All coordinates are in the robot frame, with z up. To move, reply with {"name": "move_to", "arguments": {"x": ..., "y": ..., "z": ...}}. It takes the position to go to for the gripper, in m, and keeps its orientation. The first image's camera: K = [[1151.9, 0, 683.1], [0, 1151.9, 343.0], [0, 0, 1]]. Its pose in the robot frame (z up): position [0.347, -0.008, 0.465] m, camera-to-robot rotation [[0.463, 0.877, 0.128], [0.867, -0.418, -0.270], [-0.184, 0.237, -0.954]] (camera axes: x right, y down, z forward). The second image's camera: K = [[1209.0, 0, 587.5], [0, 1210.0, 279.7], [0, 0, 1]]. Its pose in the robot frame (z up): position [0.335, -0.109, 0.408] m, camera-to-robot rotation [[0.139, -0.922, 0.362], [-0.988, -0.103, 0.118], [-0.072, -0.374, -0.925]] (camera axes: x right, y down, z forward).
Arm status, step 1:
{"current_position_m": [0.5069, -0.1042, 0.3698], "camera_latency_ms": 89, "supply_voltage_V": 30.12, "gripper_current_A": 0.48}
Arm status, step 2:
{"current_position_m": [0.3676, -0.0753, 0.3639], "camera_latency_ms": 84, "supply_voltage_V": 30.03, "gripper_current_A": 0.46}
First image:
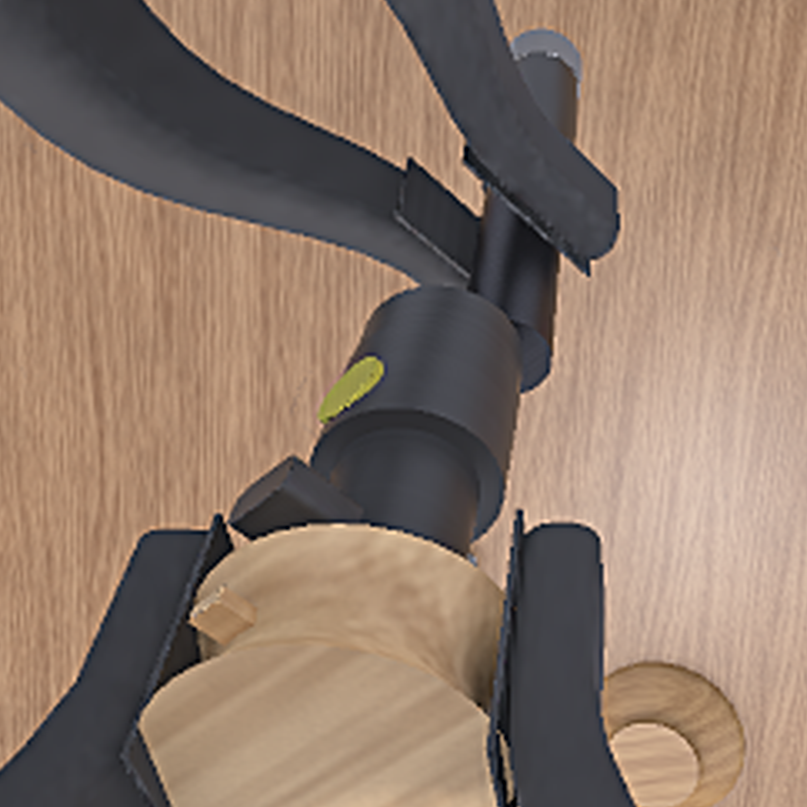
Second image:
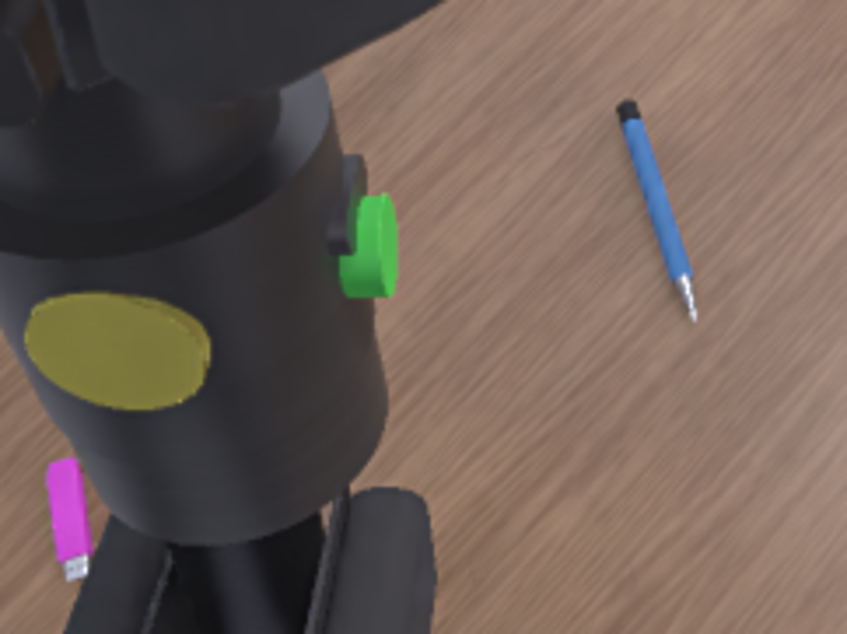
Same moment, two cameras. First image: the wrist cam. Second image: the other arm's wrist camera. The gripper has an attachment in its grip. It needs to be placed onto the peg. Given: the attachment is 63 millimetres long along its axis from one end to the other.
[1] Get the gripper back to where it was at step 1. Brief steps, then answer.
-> Now at [0.3676, -0.0753, 0.3639]
Move by [0.1393, -0.0289, 0.0059]
x: 0.3676 + 0.1393 = 0.5069
y: -0.0753 - 0.0289 = -0.1042
z: 0.3639 + 0.0059 = 0.3698
So: {"name": "move_to", "arguments": {"x": 0.5069, "y": -0.1042, "z": 0.3698}}
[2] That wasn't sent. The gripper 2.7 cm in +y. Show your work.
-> Now at [0.3676, -0.0753, 0.3639]
Move by [0.0000, 0.0270, 0.0000]
x: 0.3676 + 0.0000 = 0.3676
y: -0.0753 + 0.0270 = -0.0483
z: 0.3639 + 0.0000 = 0.3639
So: {"name": "move_to", "arguments": {"x": 0.3676, "y": -0.0483, "z": 0.3639}}
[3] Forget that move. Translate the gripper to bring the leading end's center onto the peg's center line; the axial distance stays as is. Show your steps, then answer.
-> Now at [0.3676, -0.0753, 0.3639]
Move by [0.0047, 0.0057, -0.0023]
x: 0.3676 + 0.0047 = 0.3723
y: -0.0753 + 0.0057 = -0.0696
z: 0.3639 - 0.0023 = 0.3616
So: {"name": "move_to", "arguments": {"x": 0.3723, "y": -0.0696, "z": 0.3616}}
